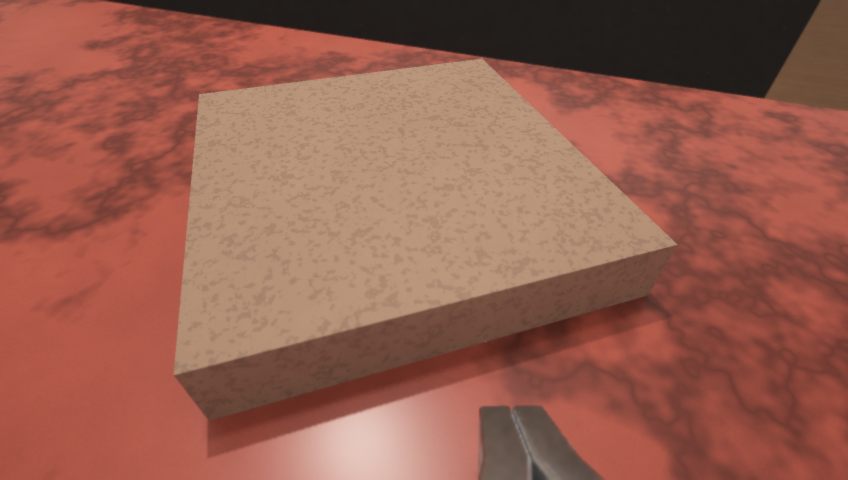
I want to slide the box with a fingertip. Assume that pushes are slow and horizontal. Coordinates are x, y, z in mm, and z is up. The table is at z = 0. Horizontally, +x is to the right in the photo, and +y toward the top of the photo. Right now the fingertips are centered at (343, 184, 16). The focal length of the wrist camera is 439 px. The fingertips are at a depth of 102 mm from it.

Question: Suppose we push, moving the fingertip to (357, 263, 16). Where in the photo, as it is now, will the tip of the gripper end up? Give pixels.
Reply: (518, 221)

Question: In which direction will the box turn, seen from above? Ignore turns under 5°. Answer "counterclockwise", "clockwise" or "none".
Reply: counterclockwise
